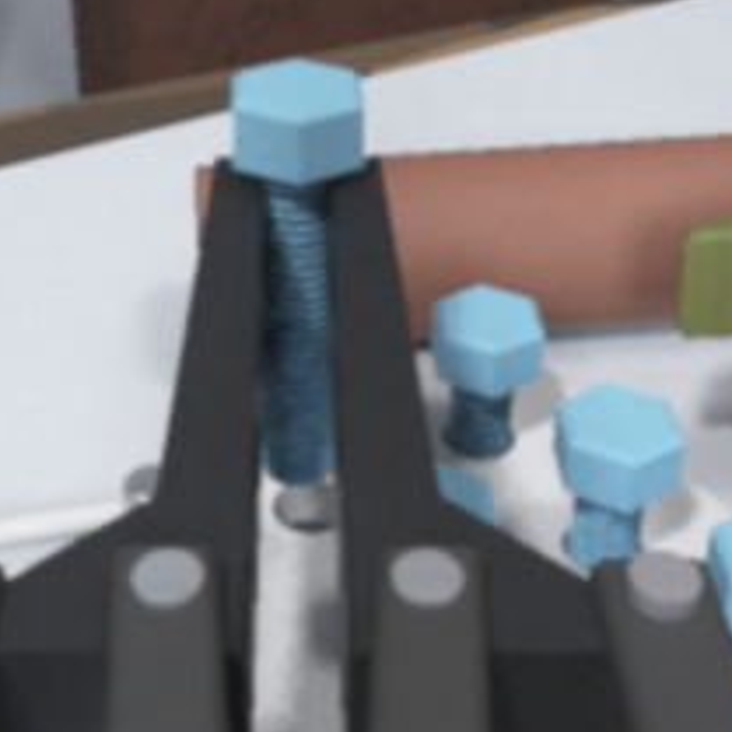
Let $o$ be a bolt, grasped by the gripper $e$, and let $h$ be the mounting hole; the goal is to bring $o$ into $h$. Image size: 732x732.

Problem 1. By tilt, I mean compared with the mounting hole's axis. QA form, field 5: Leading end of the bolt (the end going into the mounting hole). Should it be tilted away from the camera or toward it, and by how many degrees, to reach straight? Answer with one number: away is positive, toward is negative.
2°
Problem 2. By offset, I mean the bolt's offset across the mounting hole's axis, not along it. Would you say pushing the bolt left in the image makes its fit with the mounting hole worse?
Yes
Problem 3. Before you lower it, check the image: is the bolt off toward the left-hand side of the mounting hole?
Yes
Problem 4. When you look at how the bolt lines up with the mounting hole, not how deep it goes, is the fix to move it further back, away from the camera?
Yes
